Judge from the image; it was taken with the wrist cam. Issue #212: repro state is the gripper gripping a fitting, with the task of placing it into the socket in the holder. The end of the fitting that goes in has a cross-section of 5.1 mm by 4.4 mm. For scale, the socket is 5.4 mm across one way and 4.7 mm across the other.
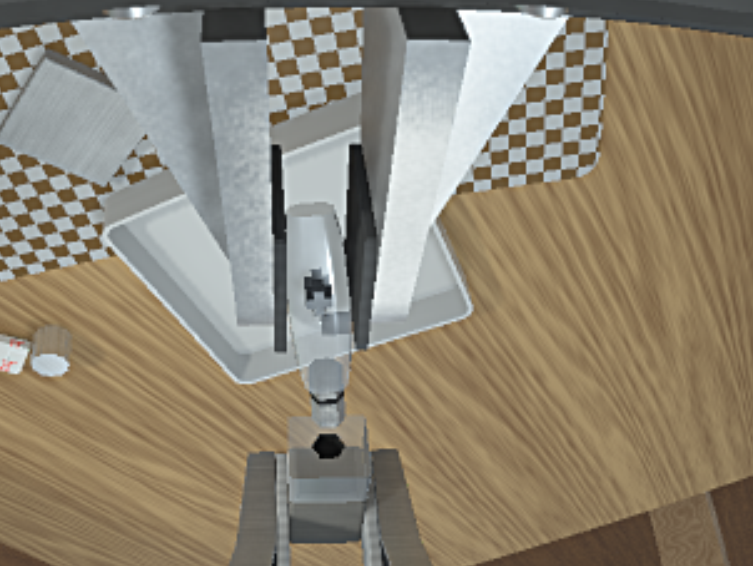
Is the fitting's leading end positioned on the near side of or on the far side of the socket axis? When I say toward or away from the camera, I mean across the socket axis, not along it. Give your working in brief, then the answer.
Tip at (329, 419), socket at (328, 445)
Gap along the axis ≈ 13.2 mm
Pushed straight in, it lands at (325, 467)
Its miss has a component of 21.6 px to the near side
Scale that way ≈ 4.99 px/mm
Offset = 21.6 / 4.99 = 4.3 mm
Final answer: Near side
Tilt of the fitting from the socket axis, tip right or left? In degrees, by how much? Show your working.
Tip at (329, 419)
30 mm back along its center line: (313, 239)
If it were straight, that would be at (337, 276)
The difference has a component of 27.1 px left
At about 7.73 px/mm, that's 27.1 / 7.73 = 3.5 mm
Its tail end leans asin(3.5 / 30) = 7° that way, so its tip points right
Final answer: 7 degrees right
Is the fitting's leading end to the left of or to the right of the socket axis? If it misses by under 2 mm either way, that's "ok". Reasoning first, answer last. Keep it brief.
Tip at (329, 419), socket at (328, 445)
Gap along the axis ≈ 13.2 mm
Pushed straight in, it lands at (325, 467)
Its miss has a component of 1.3 px left
Scale that way ≈ 6.03 px/mm
Offset = 1.3 / 6.03 = 0.2 mm
Final answer: ok
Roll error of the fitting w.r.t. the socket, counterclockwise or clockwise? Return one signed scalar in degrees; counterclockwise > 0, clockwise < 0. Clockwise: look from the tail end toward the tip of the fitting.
0
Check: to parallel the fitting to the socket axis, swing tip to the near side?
No
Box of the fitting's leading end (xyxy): [313, 410, 344, 428]
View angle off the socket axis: 35 degrees
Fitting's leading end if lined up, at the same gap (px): (332, 396)
